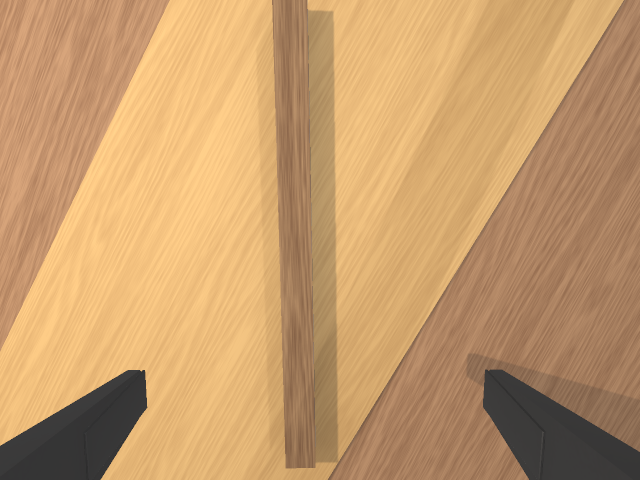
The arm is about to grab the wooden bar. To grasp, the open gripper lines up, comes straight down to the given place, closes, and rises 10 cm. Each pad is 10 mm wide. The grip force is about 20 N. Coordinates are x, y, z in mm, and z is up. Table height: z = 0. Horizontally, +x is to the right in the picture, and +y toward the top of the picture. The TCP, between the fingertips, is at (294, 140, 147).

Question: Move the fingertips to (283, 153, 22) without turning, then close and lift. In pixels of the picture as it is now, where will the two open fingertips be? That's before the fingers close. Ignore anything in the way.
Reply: (220, 256) and (375, 256)

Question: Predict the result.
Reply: The fingers miss it, and close on air.
